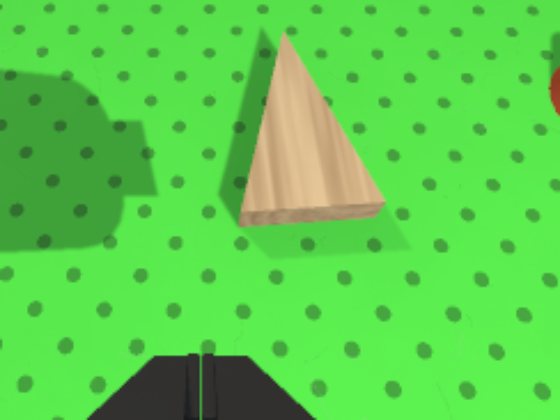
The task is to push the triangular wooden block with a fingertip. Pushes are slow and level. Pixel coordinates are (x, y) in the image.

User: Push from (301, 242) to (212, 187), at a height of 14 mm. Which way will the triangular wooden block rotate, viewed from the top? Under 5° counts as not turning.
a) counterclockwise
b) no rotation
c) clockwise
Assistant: c
